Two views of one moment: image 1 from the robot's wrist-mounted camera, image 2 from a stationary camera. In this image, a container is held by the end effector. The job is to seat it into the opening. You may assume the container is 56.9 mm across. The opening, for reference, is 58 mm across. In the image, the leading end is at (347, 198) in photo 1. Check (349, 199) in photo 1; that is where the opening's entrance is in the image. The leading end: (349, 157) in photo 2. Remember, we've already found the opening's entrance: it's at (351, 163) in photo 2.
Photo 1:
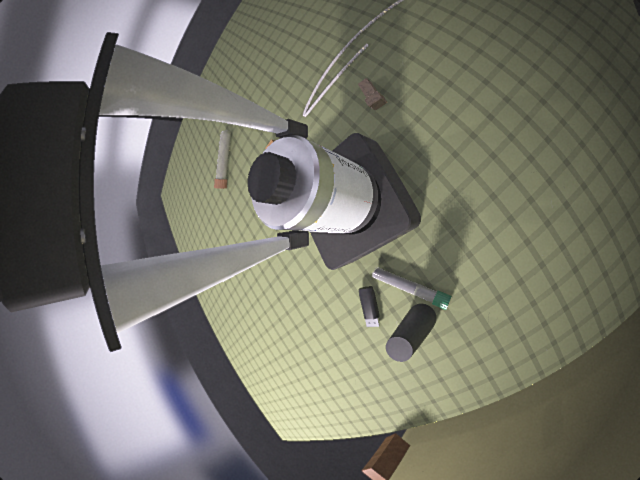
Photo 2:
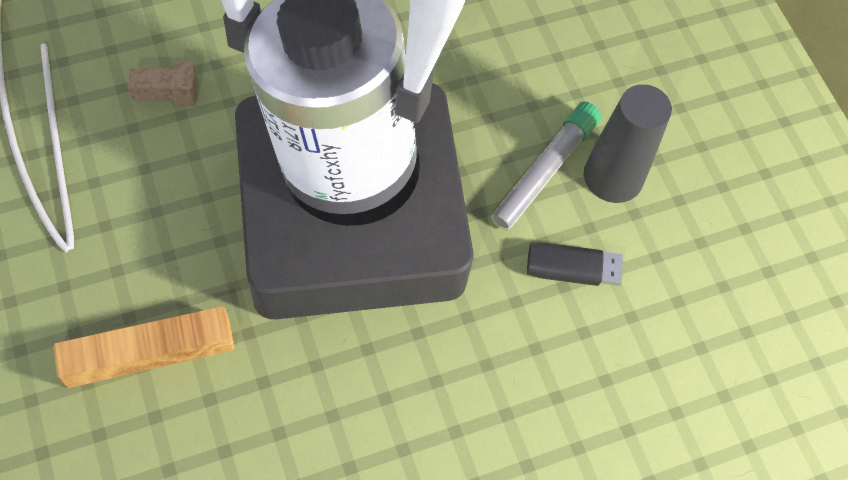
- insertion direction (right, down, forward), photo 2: [-0.06, 0.43, 0.90]
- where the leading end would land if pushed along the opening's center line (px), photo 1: (349, 198)
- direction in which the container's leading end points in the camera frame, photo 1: [0.61, 0.00, 0.79]
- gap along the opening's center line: 3.8 mm
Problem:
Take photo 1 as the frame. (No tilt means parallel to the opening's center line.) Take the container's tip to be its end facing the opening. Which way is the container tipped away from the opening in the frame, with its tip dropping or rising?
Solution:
dropping
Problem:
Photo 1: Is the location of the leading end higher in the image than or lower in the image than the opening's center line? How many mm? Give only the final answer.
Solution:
higher, 1.1 mm
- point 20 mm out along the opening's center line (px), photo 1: (335, 199)
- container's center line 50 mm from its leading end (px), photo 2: (332, 84)
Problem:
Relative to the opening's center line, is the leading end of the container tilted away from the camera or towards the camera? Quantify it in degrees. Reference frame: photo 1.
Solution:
0°
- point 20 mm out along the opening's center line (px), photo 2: (351, 139)
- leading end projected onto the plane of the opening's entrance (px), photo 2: (349, 162)
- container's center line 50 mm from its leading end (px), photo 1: (307, 187)
